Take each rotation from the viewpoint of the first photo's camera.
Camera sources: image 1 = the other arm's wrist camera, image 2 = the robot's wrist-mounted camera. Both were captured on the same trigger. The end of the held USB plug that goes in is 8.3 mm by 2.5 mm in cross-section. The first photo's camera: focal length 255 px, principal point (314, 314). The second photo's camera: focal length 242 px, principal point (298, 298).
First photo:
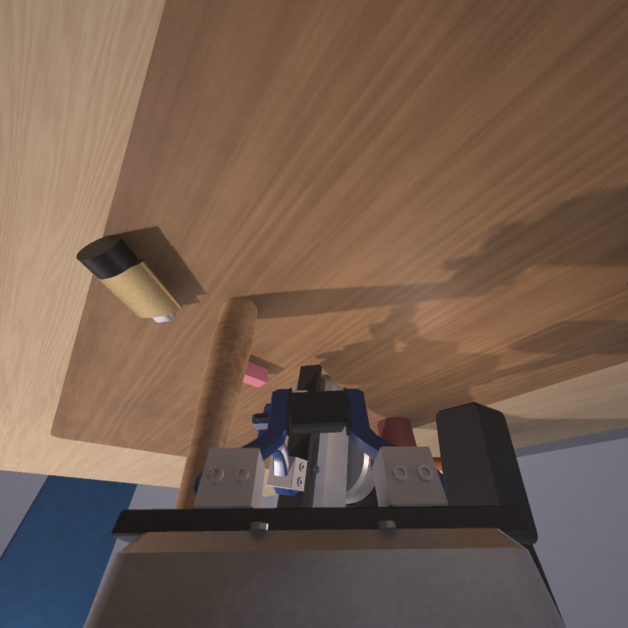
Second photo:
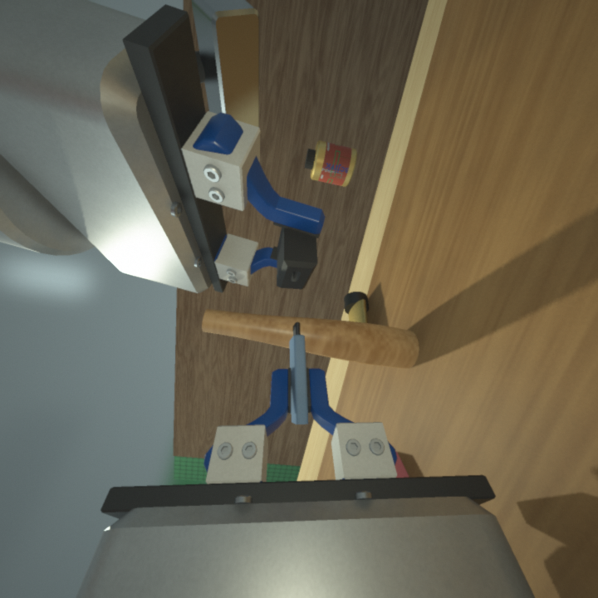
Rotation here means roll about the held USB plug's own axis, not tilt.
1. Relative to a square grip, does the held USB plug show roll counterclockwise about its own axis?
yes
